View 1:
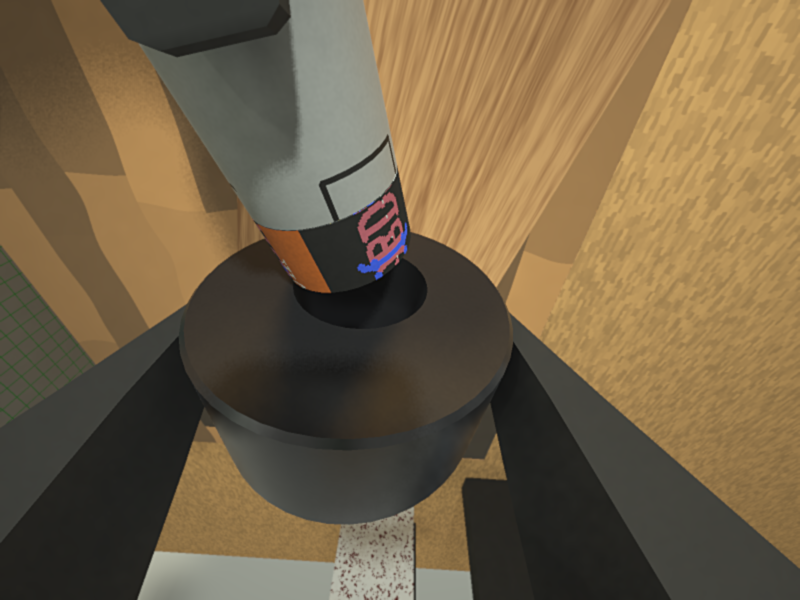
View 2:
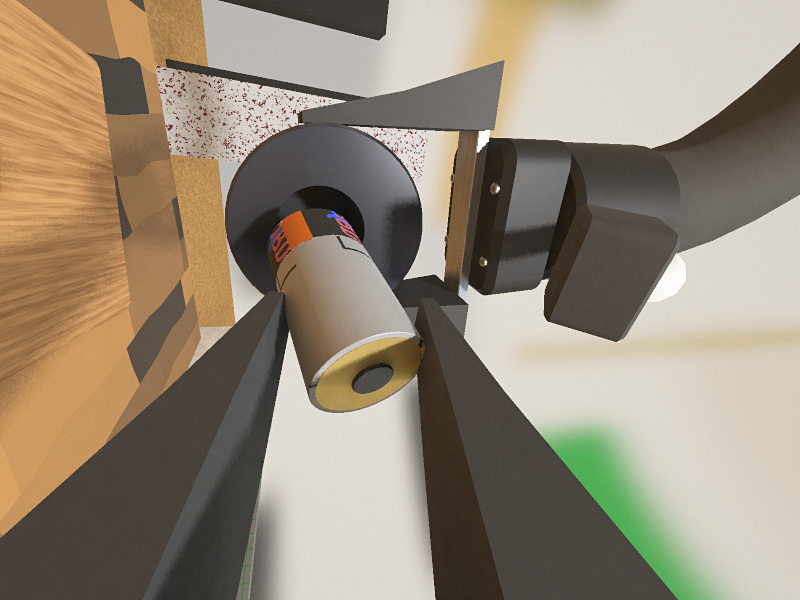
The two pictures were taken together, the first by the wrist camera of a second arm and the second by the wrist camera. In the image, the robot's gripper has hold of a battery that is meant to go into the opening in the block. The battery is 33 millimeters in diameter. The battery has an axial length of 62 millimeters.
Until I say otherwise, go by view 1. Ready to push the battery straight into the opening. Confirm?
No. Tilt the battery's rear end 17.3 degrees right and 8.6 degrees to the far side, pivoting on its leading end. Shift the battery 3.7 mm right and 4.4 mm to the near side. Then guide it straight in.
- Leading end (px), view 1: [347, 245]
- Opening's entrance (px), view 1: [362, 282]
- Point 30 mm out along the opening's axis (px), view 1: [365, 165]
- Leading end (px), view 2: [313, 247]
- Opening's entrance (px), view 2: [321, 231]
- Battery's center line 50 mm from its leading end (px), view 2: [357, 345]
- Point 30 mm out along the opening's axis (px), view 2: [330, 255]
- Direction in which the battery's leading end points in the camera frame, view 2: [-0.42, -0.66, 0.62]
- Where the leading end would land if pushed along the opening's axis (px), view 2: [311, 241]
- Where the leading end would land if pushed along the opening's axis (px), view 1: [348, 272]
